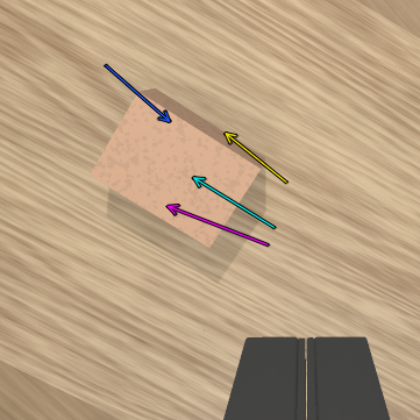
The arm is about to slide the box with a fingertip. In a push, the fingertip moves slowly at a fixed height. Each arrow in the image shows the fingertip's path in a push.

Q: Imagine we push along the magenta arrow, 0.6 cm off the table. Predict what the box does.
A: It slides, and turns clockwise by about 45° (seen from above).
